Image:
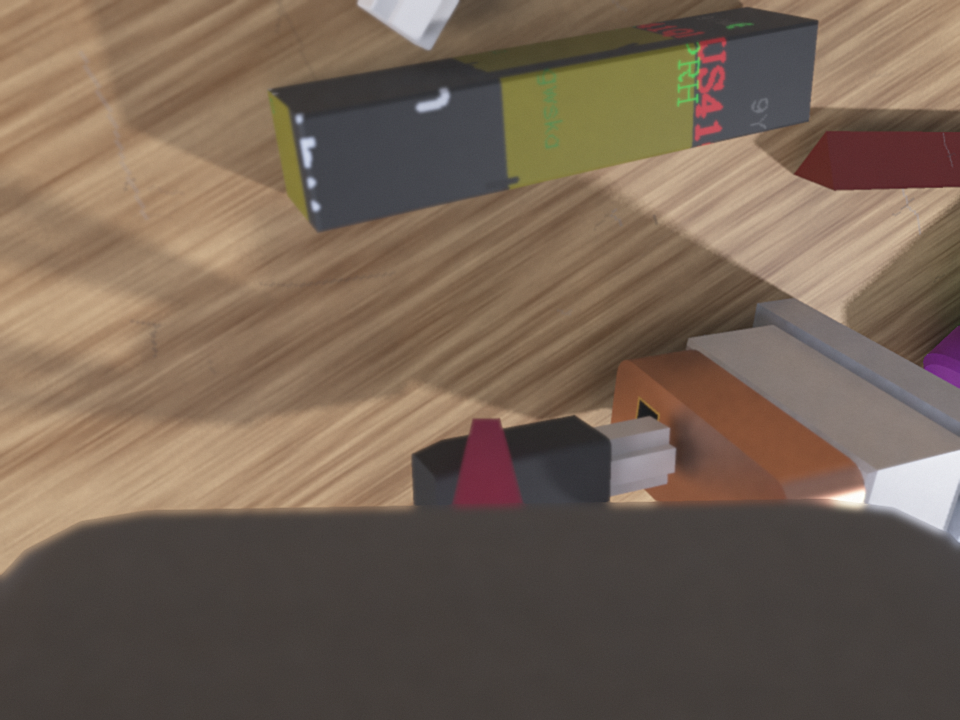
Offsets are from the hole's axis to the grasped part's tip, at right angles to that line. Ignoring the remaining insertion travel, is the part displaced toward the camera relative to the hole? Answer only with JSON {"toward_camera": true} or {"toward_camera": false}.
{"toward_camera": true}
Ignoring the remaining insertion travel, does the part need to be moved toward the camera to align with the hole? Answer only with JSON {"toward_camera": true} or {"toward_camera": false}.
{"toward_camera": false}
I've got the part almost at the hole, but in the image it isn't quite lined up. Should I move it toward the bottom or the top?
top
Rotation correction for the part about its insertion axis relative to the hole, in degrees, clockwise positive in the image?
+9.5
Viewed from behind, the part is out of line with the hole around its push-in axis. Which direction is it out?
Counterclockwise
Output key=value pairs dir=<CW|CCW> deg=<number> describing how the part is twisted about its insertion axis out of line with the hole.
dir=CCW deg=9.5
